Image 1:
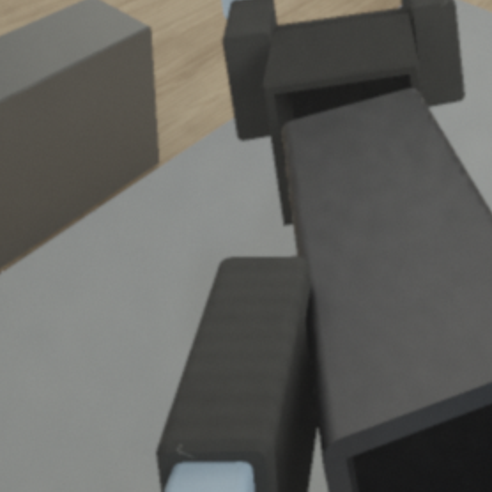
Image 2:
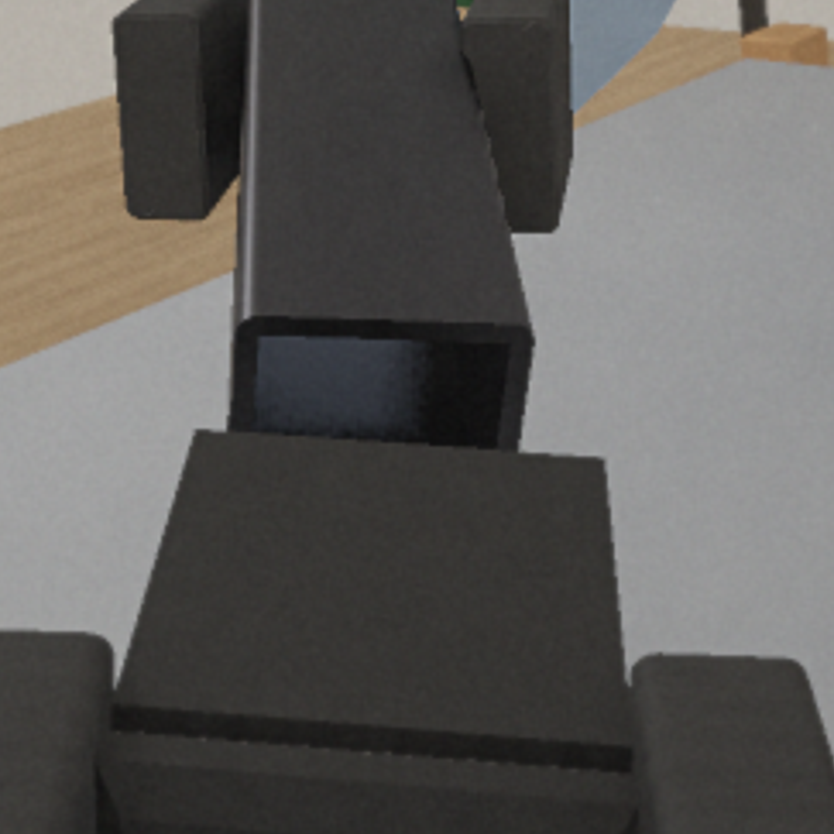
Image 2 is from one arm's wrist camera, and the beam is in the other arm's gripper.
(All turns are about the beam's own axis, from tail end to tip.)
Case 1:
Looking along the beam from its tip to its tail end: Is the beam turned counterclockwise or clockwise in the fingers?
clockwise

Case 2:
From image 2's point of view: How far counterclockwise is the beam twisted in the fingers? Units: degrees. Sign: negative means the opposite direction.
-10

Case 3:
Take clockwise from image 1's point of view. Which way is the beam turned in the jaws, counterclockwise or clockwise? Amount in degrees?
counterclockwise, 10 degrees

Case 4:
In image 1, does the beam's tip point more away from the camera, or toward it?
away

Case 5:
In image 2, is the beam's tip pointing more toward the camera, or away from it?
toward

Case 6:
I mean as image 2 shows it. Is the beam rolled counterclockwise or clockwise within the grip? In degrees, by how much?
clockwise, 10 degrees
